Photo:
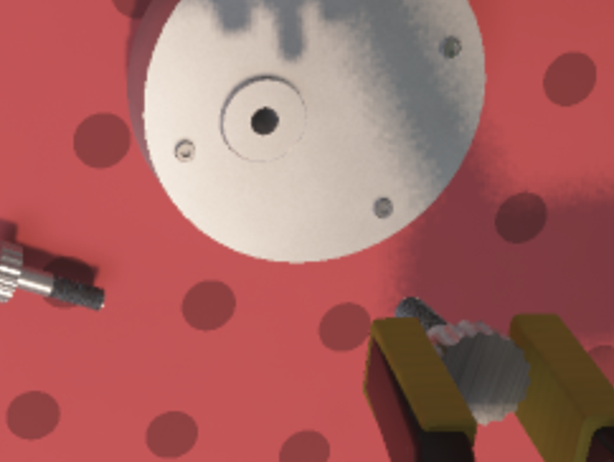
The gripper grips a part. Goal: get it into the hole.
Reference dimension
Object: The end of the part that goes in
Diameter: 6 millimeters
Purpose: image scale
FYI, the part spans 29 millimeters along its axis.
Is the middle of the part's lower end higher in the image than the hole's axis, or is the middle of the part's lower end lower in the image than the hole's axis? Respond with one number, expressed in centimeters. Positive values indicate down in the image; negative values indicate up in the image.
+1.54

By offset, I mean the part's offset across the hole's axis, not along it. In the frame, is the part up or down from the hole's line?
It's down from the line in the frame.

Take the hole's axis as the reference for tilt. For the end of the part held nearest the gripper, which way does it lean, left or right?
left

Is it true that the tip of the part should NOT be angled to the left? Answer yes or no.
no

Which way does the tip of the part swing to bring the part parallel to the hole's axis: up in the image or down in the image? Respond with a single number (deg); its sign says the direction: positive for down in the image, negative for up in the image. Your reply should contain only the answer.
-7

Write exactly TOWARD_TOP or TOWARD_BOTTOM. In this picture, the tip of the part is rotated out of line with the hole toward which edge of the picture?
TOWARD_BOTTOM
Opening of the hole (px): (264, 121)
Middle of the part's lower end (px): (410, 312)
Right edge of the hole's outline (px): (278, 120)
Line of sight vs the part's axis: 27°
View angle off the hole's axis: 25°
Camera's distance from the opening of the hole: 25.1 cm
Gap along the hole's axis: 6.49 cm
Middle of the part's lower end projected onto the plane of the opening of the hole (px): (282, 184)
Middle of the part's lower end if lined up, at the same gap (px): (390, 231)
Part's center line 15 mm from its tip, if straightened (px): (454, 355)
